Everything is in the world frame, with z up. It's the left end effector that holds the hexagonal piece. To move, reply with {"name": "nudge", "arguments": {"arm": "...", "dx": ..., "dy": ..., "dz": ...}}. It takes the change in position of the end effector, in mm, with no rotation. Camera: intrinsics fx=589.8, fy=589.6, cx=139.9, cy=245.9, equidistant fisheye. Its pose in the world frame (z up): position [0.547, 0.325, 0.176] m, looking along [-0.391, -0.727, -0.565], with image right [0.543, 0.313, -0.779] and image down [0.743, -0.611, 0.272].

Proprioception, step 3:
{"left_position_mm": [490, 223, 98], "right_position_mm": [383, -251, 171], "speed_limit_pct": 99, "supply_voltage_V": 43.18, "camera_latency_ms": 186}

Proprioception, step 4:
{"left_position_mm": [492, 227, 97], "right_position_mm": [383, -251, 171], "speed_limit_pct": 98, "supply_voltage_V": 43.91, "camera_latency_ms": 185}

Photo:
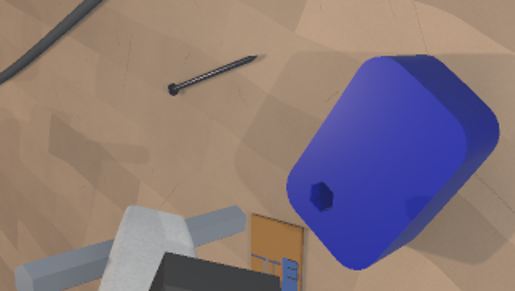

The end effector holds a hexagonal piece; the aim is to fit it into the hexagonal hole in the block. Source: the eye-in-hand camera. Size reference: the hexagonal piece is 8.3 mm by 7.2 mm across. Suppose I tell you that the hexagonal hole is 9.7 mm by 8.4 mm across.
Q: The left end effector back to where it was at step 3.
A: {"name": "nudge", "arguments": {"arm": "left", "dx": -2, "dy": -4, "dz": 1}}

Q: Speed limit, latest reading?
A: 98%

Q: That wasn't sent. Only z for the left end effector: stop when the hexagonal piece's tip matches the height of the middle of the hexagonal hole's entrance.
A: {"name": "nudge", "arguments": {"arm": "left", "dx": 0, "dy": 0, "dz": -37}}

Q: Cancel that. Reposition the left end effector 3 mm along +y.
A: {"name": "nudge", "arguments": {"arm": "left", "dx": 0, "dy": 3, "dz": 0}}
